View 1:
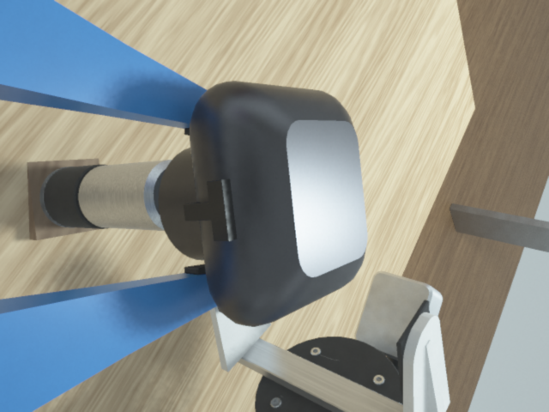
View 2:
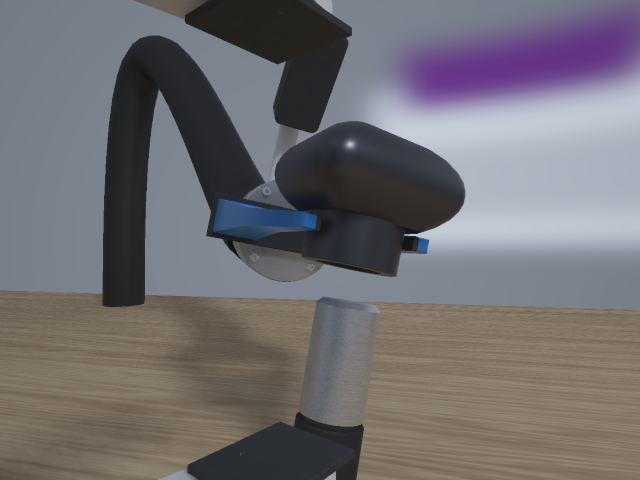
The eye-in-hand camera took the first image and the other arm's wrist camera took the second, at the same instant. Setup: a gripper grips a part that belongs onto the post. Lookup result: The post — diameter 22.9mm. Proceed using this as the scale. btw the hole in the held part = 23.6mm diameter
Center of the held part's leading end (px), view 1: (203, 203)
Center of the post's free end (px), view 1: (177, 195)
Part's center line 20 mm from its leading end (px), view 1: (253, 199)
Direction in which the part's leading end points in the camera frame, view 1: [-0.78, 0.05, 0.62]
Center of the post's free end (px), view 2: (349, 301)
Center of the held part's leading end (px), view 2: (348, 267)
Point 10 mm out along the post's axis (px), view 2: (353, 273)
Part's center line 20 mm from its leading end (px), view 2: (359, 212)
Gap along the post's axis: 11.8 mm
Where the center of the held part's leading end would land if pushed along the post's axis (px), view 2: (342, 300)
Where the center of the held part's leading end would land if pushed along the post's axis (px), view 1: (178, 203)
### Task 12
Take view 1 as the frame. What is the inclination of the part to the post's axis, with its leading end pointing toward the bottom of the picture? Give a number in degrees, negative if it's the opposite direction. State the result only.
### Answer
3
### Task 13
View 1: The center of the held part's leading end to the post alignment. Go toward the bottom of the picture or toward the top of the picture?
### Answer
Up
